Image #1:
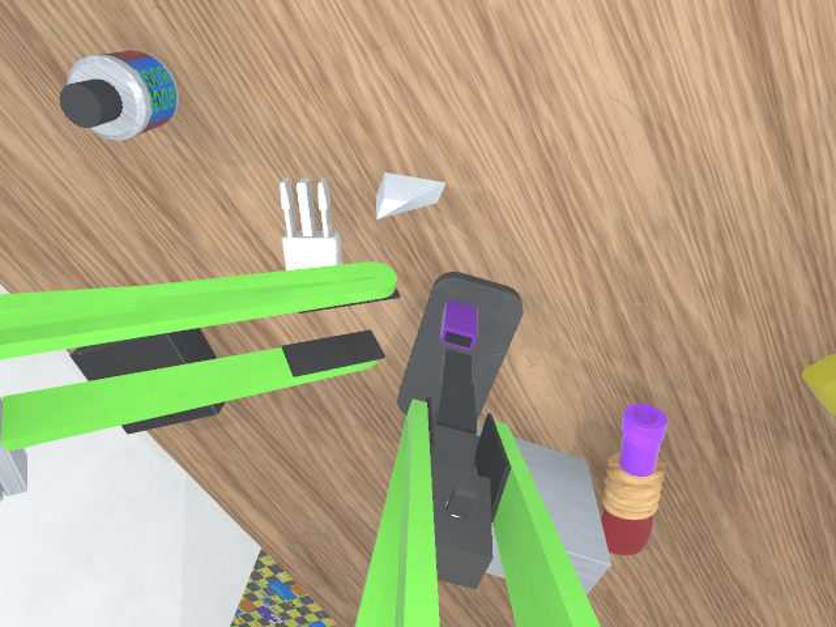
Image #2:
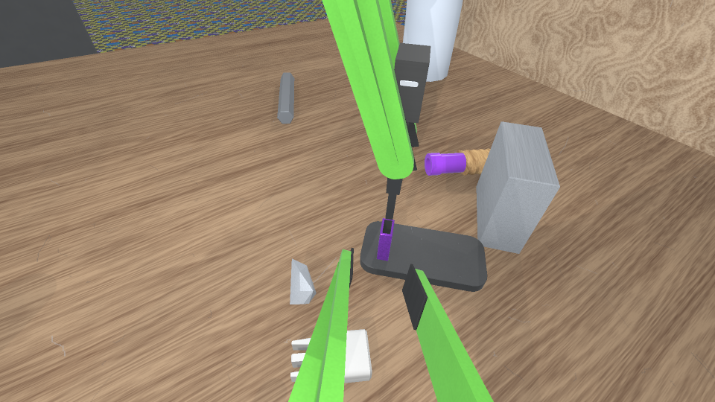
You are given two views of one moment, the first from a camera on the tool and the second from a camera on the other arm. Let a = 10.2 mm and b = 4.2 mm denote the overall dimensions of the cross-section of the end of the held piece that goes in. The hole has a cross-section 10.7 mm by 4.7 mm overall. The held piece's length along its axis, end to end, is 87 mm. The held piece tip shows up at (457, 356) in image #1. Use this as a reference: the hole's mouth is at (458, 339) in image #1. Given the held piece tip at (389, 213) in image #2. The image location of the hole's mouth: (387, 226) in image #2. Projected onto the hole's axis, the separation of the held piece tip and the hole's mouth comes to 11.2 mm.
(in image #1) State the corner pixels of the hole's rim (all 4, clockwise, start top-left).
(446, 330), (473, 338), (469, 348), (443, 340)
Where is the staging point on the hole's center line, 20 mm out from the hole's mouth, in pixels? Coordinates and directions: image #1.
(456, 369)
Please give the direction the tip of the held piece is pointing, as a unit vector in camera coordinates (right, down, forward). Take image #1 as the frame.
[0.09, -0.49, 0.87]
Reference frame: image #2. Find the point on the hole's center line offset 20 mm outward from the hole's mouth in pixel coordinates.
(391, 201)
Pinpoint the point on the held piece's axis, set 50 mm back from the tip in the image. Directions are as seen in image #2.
(401, 136)
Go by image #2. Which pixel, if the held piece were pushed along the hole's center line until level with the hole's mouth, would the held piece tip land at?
(387, 226)
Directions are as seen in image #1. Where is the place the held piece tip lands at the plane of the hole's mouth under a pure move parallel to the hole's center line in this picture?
(458, 340)
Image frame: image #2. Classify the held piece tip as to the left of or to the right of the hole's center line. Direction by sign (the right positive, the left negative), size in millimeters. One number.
+0.3
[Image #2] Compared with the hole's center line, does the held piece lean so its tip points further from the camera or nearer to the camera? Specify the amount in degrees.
Nearer, 0.1°
